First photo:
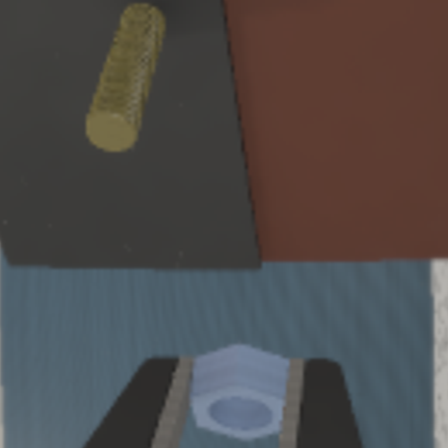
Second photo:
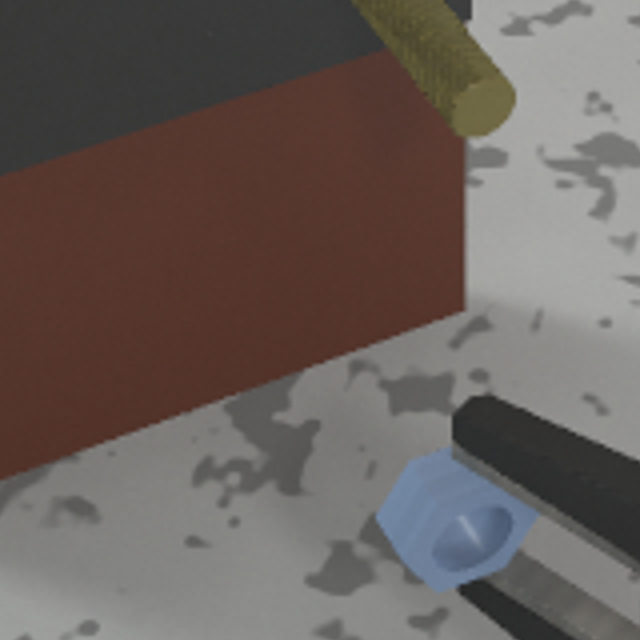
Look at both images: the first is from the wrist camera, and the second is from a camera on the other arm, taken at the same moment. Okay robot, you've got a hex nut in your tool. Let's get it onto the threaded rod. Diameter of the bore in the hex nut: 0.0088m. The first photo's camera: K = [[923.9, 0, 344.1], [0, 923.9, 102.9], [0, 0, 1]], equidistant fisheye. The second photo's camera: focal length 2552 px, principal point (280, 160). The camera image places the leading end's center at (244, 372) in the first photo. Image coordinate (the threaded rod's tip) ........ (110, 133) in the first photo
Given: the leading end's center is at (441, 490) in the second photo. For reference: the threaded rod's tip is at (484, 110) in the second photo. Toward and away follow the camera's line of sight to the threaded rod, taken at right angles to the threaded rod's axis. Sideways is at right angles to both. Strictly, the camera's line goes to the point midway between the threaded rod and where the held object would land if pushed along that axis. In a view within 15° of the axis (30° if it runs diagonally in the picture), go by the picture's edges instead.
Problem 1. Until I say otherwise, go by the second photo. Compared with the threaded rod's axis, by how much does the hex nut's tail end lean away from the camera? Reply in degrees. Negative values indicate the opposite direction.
0
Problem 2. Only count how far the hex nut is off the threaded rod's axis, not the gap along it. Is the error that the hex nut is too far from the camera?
Yes
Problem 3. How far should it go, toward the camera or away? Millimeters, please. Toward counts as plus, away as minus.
+10 mm
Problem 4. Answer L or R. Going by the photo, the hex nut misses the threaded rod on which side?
L
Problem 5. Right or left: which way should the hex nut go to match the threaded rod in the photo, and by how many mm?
Right, 26 mm
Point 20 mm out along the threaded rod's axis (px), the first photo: (81, 234)
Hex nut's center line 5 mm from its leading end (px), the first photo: (241, 402)
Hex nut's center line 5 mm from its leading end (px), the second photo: (464, 525)
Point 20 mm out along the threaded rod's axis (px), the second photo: (579, 229)
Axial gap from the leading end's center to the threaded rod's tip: 28 mm
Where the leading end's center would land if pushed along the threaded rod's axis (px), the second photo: (321, 308)
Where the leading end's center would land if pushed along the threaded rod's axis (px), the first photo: (258, 222)
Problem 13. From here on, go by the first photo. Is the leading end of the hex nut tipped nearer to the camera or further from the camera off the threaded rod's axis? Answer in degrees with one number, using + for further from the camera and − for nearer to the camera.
0
